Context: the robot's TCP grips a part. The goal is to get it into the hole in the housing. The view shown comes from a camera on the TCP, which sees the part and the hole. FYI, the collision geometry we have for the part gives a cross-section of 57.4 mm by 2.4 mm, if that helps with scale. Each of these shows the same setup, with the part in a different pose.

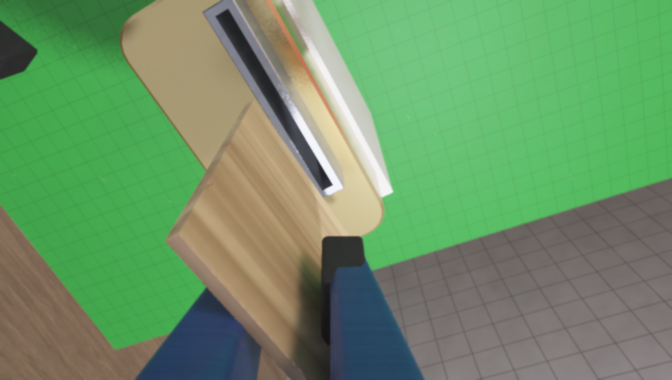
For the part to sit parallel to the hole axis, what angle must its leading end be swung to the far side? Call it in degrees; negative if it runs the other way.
0
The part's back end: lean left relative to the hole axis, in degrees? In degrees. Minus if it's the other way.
0
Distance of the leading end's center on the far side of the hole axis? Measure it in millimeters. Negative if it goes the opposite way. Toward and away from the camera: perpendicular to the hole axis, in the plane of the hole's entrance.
15.3
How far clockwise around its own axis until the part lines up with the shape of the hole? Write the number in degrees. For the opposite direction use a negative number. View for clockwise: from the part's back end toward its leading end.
3
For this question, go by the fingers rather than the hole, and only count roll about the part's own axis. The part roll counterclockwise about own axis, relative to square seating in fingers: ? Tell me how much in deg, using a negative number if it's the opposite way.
31
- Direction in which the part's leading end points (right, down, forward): [-0.01, -0.44, 0.90]

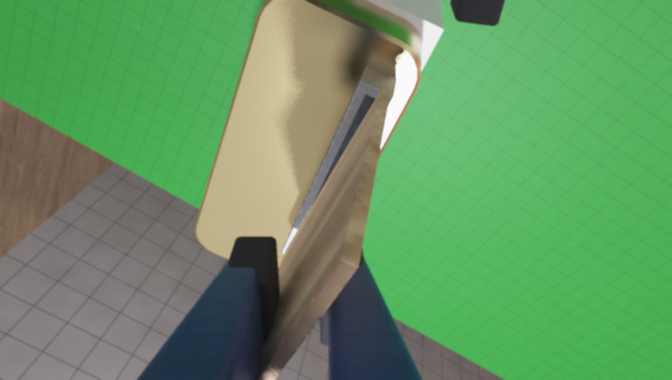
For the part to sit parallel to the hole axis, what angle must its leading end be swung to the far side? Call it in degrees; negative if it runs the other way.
-1
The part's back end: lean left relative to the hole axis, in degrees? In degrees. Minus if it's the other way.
0
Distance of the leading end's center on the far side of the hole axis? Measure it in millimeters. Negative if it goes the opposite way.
-6.5
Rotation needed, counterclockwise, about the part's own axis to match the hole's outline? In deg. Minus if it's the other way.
4
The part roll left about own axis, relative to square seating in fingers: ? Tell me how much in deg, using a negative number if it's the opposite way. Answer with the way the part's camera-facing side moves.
-27
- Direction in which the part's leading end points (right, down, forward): [0.16, -0.51, 0.85]

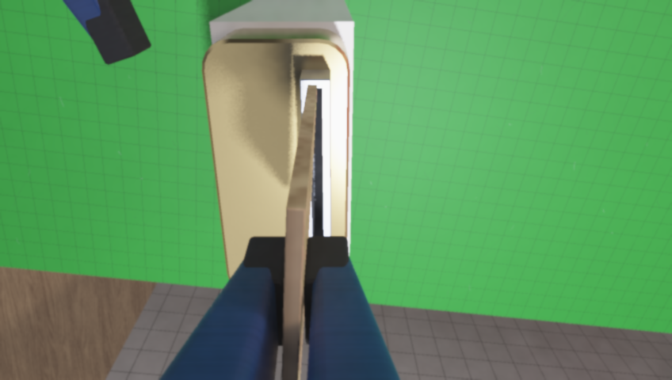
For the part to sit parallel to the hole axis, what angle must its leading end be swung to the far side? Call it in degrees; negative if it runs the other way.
0
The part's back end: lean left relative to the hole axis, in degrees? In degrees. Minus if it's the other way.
0
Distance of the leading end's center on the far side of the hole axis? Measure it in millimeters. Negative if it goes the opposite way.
-7.7
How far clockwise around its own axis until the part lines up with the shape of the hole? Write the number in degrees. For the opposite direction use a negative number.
-4
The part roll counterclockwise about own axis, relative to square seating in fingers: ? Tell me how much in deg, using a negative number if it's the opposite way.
-4
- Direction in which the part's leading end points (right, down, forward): [-0.01, -0.44, 0.90]

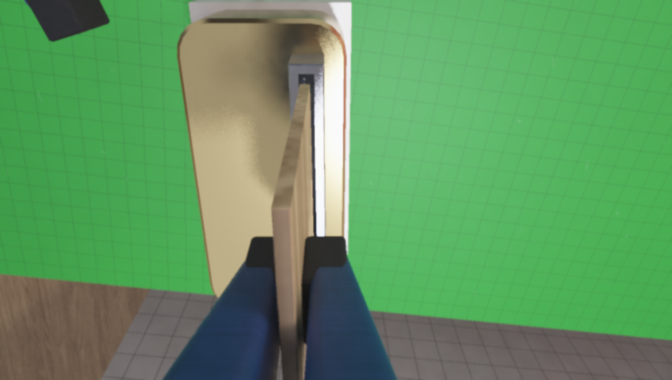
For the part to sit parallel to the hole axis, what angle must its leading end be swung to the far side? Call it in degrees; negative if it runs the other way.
0
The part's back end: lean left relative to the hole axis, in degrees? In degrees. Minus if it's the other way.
0
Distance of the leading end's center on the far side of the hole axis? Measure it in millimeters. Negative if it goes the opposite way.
0.0
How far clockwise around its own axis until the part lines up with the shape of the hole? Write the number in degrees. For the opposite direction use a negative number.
0
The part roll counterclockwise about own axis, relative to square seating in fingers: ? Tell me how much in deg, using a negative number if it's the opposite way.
0
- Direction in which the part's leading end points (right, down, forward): [-0.01, -0.44, 0.90]
